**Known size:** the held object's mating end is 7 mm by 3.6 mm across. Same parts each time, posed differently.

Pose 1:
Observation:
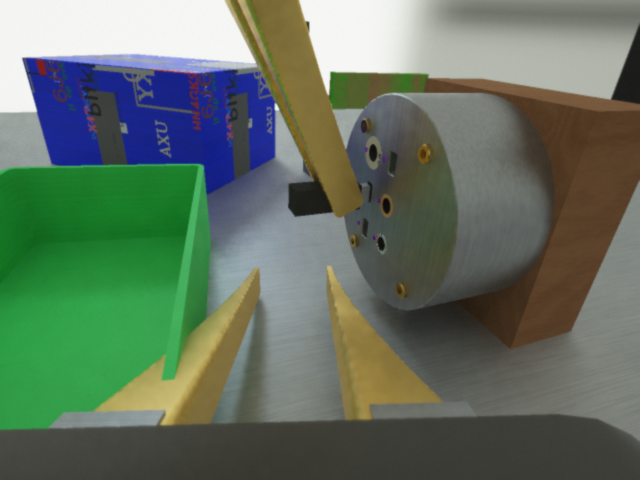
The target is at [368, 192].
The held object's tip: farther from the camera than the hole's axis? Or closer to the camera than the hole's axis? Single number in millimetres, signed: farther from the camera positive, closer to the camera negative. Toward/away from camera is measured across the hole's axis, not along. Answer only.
0
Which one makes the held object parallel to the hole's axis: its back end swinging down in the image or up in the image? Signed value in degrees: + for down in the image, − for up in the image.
0
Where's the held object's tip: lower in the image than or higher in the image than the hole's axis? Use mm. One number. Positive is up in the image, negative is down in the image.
0

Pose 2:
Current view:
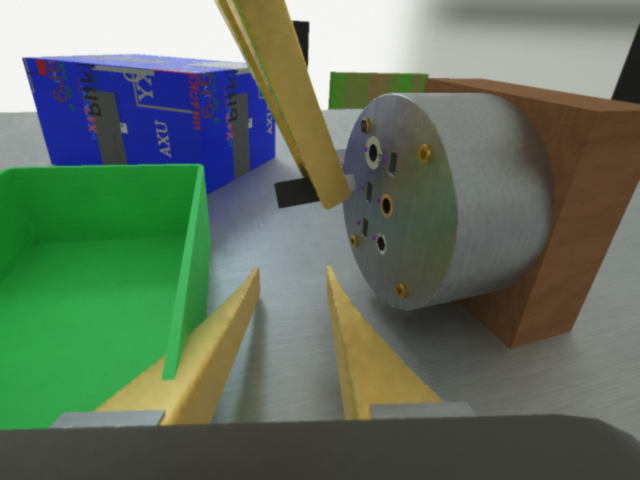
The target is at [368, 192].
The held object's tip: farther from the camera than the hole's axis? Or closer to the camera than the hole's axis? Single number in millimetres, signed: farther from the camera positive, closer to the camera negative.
5
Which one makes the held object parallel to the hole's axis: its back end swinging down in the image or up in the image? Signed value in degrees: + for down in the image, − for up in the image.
-5
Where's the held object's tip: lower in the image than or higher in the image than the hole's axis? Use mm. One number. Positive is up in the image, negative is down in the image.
5

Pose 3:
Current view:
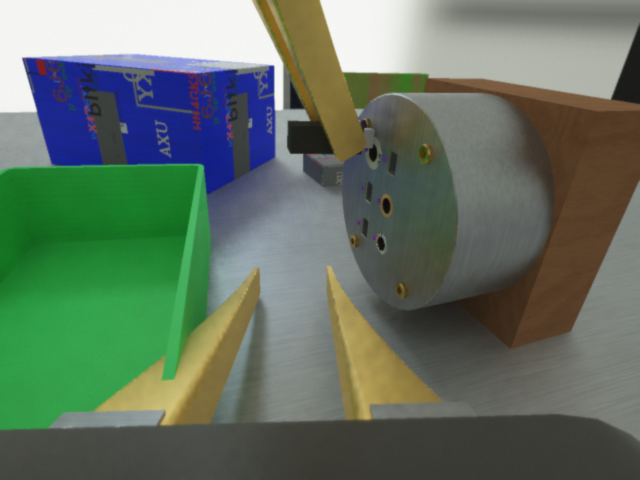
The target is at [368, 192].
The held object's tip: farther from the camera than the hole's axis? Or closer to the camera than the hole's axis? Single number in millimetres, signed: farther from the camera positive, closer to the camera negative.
-6
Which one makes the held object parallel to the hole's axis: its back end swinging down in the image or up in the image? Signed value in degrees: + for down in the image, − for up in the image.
4
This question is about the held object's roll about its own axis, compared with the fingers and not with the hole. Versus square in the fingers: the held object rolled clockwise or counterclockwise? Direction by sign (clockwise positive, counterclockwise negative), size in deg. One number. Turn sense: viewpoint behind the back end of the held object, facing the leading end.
0
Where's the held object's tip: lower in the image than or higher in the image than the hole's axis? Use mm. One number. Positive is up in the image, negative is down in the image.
21
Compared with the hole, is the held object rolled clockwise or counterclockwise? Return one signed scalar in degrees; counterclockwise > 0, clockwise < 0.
0

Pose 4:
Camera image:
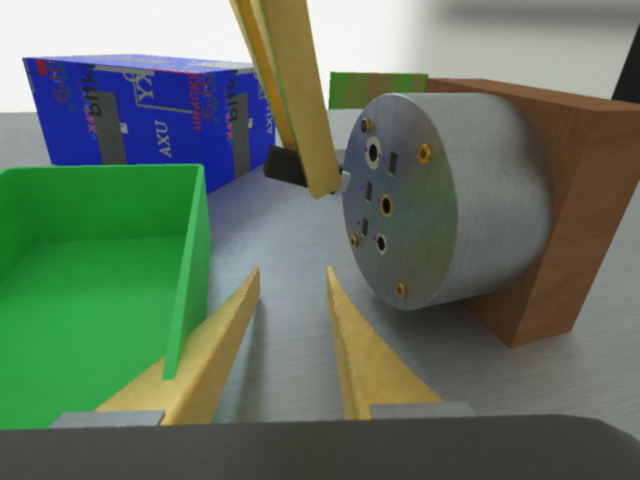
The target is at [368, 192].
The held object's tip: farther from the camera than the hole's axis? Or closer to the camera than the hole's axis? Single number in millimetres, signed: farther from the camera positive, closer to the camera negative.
-3
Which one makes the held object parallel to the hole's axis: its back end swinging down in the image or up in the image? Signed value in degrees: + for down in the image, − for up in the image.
19
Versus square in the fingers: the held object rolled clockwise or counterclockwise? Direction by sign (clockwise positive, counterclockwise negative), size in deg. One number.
2
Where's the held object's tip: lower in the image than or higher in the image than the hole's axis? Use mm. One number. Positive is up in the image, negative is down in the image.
5
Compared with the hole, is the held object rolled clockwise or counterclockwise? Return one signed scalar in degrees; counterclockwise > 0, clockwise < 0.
1
